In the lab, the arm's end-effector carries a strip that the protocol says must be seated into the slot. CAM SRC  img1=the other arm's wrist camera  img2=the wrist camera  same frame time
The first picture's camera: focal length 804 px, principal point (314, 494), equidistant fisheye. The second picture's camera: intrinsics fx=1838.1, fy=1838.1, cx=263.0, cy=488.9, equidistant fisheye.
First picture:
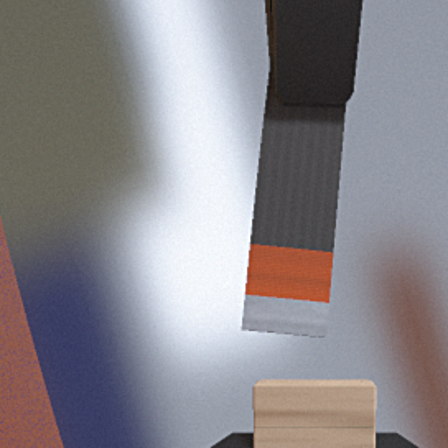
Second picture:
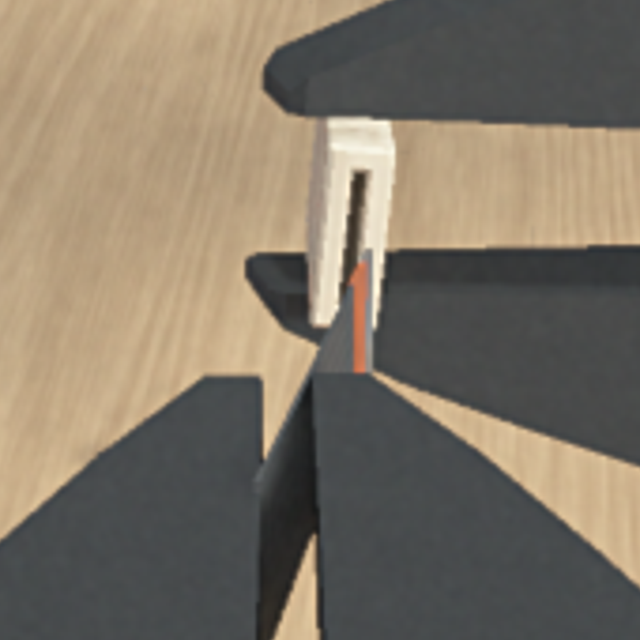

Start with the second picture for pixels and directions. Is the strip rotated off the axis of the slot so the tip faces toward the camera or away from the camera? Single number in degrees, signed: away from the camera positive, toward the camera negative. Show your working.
Tip at (368, 315)
30 mm back along its center line: (305, 466)
If it were straight, that would be at (393, 519)
The difference has a component of 58.7 px toward the camera
At about 16.4 px/mm, that's 58.7 / 16.4 = 3.6 mm
Its rear end leans asin(3.6 / 30) = 7° that way, so its tip points away from the camera
So: +7

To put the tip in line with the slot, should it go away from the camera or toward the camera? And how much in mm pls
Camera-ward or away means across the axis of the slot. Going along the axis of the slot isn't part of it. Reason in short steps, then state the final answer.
The second picture: tip at (368, 315), slot at (352, 240)
The first picture: tip at (283, 333), slot at (314, 381)
Let g be the gap along the axis, d the offset away from the second picture's camera, and s the offset to the right in the second picture
s ≈ 0.5 mm
In the second picture it looks 5.3 mm out along the axis: 0.33 g + 0.94 d - 0.01 s = 5.3
In the first picture it looks 5.4 mm out along the axis: 1.0 g - 0.02 d - 0.07 s = 5.4
Solving: g = 5.5 mm, d = 3.7 mm
So: Toward, 3.7 mm

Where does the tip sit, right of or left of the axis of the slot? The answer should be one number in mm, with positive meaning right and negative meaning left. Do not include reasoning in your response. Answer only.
+0.5

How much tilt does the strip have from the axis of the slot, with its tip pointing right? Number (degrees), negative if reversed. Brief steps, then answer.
Tip at (368, 315)
30 mm back along its center line: (305, 466)
If it were straight, that would be at (393, 519)
The difference has a component of 80.9 px left
At about 18.44 px/mm, that's 80.9 / 18.44 = 4.4 mm
Its rear end leans asin(4.4 / 30) = 8° that way, so its tip points right
So: +8

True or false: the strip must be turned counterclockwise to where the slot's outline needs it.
False

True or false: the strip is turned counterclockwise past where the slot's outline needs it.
True
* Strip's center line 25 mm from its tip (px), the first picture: (303, 130)
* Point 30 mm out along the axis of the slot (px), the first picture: (314, 124)
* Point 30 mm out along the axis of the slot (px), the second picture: (372, 417)
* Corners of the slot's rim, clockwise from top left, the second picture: (352, 171), (368, 172), (353, 308), (337, 306)
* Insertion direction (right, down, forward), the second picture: [0.01, -0.46, 0.89]
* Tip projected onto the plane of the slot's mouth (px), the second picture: (365, 287)
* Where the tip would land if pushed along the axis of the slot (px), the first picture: (284, 381)

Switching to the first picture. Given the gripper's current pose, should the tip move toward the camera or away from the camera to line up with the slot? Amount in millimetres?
Away, 1.2 mm

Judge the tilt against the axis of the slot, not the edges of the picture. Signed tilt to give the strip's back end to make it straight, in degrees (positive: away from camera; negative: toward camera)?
-10°

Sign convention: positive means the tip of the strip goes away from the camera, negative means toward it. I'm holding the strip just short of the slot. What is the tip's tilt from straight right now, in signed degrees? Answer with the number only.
-10
